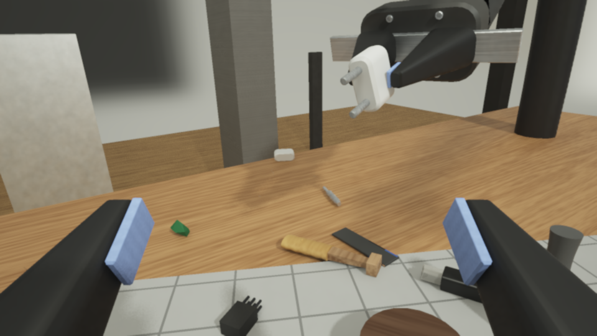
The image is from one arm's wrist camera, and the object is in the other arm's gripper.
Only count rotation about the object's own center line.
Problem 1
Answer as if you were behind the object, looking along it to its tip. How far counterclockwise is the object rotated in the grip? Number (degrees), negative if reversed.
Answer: -10
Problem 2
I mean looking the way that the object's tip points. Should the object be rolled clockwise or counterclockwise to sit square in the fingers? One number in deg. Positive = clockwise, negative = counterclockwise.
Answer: -10
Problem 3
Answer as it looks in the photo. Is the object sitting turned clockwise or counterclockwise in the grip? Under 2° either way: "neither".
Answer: counterclockwise
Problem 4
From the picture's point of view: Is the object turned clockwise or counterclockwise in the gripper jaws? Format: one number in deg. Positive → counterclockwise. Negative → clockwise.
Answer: 10
